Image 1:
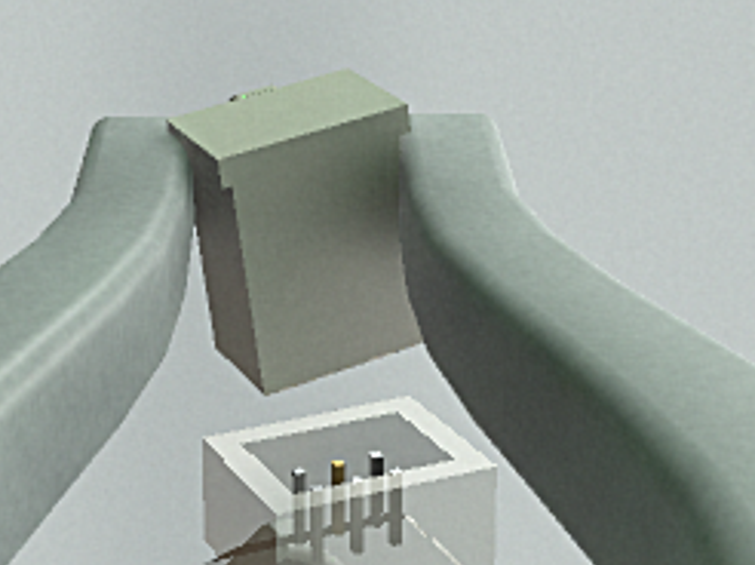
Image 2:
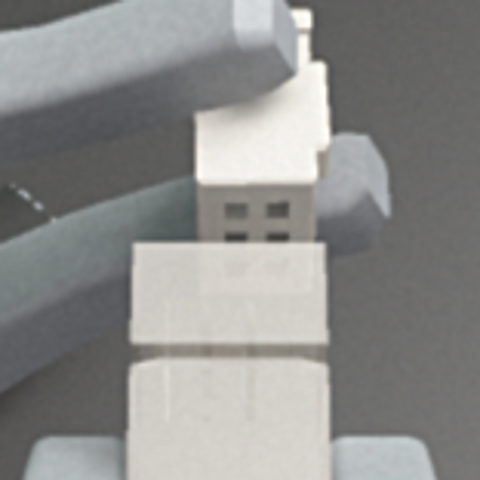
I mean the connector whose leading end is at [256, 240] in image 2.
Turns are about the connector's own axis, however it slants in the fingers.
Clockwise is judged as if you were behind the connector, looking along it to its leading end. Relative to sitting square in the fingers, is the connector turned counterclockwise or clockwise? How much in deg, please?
24° counterclockwise
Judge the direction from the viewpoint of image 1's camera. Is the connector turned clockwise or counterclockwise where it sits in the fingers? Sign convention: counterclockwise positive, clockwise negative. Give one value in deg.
24
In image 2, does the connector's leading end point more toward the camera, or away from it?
toward
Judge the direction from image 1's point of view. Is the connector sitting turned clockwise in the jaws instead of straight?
no
